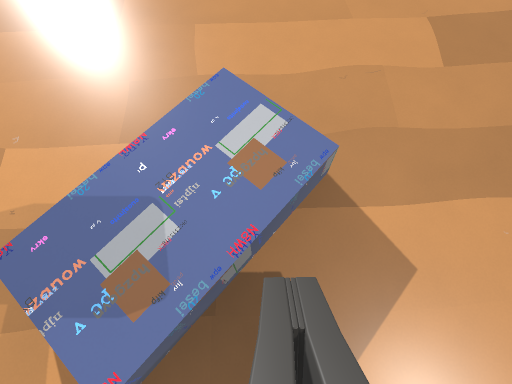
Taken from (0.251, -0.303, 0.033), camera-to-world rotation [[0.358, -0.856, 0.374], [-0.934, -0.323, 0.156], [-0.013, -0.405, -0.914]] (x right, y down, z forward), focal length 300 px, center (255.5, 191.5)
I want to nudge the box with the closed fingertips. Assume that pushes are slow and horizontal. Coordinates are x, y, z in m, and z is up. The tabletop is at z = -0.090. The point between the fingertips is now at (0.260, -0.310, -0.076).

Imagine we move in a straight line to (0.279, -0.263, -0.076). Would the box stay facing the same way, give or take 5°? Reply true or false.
true
